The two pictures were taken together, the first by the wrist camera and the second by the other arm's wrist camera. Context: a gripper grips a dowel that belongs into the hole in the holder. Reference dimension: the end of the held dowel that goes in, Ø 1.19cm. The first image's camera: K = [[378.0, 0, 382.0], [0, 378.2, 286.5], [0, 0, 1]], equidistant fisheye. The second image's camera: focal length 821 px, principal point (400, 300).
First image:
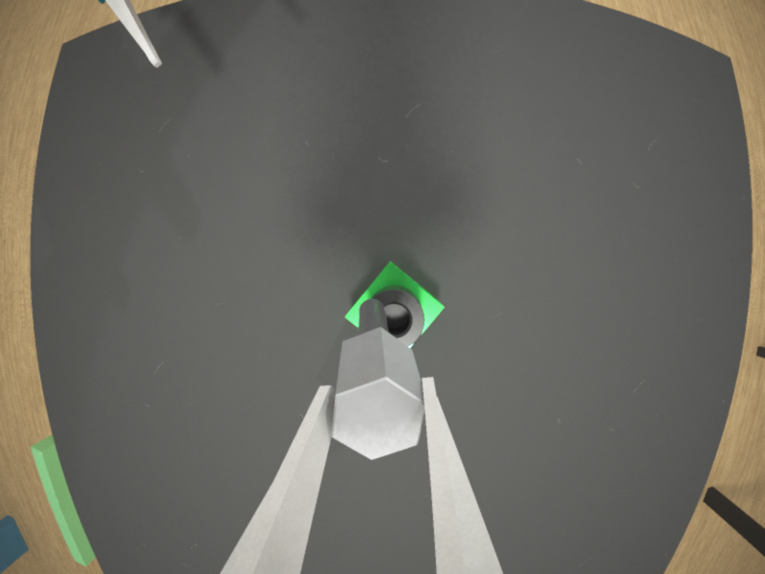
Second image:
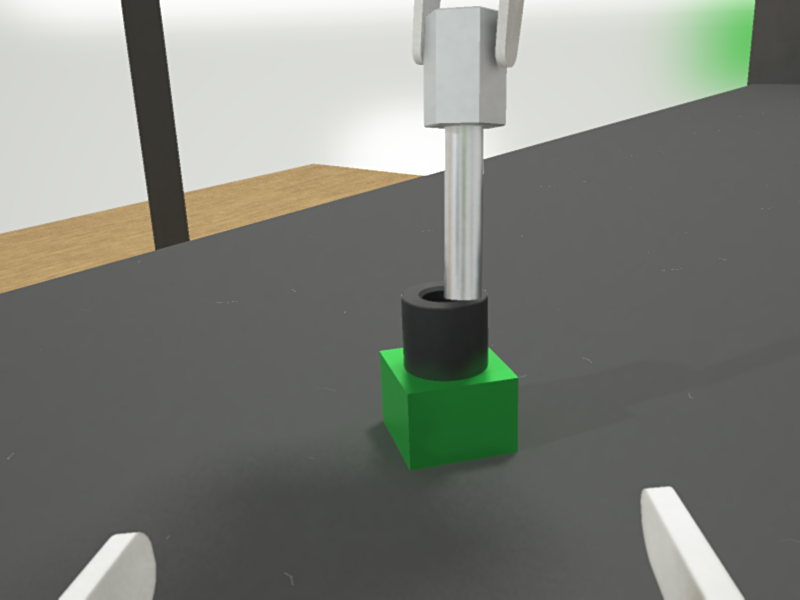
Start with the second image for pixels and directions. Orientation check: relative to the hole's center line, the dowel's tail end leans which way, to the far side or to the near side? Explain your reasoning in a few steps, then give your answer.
If it were straight, the dowel would be seen about 71° from end-on
It's seen about 82° from end-on
Its tail end leans 82 - 71 = 11° to the far side, so its tip points to the near side
Answer: Far side

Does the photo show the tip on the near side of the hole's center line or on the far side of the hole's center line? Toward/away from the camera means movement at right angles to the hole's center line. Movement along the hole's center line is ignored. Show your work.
Tip at (463, 297), hole at (444, 293)
Gap along the axis ≈ 1.9 mm
Pushed straight in, it lands at (463, 302)
Its miss has a component of 9.4 px to the near side
Scale that way ≈ 1.01 px/mm
Offset = 9.4 / 1.01 = 9.3 mm
Answer: Near side

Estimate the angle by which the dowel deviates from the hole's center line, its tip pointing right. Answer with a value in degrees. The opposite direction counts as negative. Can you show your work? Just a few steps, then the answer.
Tip at (463, 297)
50 mm back along its center line: (464, 135)
If it were straight, that would be at (460, 136)
The difference has a component of 3.8 px right
At about 3.34 px/mm, that's 3.8 / 3.34 = 1.1 mm
Its tail end leans asin(1.1 / 50) = 1° that way, so its tip points left
Answer: -1
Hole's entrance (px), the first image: (394, 320)
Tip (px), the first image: (371, 311)
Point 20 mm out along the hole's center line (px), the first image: (393, 329)
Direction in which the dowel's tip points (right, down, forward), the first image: [-0.04, -0.26, 0.97]
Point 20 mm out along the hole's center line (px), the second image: (443, 234)
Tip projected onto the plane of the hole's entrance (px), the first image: (372, 310)
